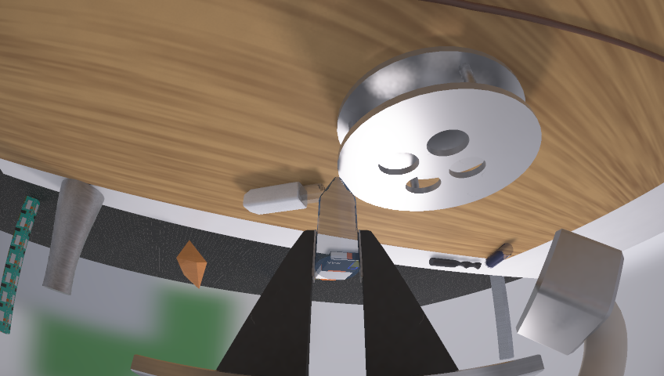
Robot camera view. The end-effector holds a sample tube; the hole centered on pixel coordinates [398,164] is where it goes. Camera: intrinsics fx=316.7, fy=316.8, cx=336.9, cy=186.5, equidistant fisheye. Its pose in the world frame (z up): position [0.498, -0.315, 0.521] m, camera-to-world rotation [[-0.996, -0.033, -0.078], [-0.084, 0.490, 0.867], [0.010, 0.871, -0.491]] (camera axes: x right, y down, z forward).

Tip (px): (337, 180)
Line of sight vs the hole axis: 57°
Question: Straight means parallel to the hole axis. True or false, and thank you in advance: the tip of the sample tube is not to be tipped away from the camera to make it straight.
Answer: True
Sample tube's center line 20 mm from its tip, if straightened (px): (337, 219)
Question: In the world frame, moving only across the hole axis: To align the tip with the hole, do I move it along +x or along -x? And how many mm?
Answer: 26.8 mm -x
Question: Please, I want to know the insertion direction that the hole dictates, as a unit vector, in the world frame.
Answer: [0.00, 0.00, -1.00]
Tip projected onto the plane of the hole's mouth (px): (337, 175)
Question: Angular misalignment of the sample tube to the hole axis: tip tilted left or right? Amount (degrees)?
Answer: 2° left
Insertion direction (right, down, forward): [-0.01, -0.87, 0.49]
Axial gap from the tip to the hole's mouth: 2.4 mm
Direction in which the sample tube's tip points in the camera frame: [0.00, -0.67, 0.75]
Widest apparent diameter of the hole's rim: 41 px
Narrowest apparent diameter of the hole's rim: 23 px
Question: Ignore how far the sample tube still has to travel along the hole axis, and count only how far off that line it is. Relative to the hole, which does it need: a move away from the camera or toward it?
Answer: toward
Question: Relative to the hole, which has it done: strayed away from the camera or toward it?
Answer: away
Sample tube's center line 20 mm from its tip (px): (337, 211)
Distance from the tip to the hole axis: 29.2 mm
